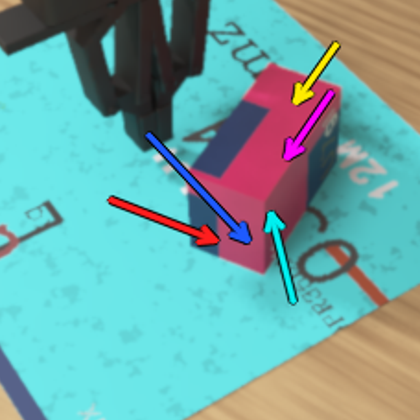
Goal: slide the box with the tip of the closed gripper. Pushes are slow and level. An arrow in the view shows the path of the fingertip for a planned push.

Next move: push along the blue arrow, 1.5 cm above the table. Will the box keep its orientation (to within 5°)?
No.
